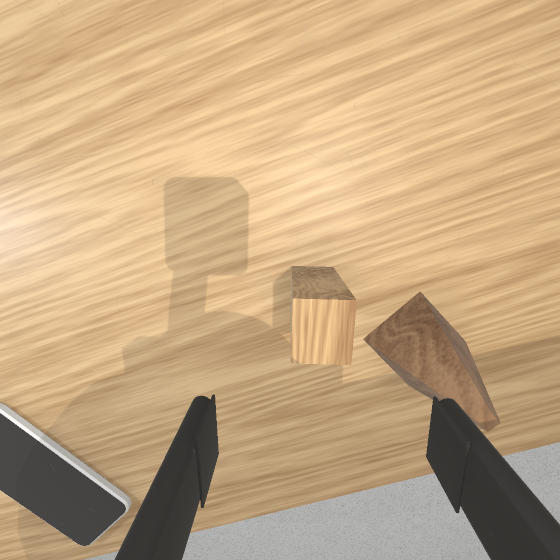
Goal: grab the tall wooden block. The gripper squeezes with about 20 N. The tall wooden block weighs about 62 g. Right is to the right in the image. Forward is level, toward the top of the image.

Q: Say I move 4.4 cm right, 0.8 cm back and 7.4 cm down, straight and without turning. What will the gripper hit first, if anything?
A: The tall wooden block

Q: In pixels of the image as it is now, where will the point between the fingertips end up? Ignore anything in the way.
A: (387, 347)

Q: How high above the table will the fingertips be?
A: 7.9 cm

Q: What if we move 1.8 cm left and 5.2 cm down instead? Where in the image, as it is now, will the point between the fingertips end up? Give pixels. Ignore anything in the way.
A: (274, 351)

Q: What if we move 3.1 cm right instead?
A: (420, 427)

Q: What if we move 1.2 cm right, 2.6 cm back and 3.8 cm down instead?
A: (339, 418)

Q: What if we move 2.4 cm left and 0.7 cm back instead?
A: (248, 442)
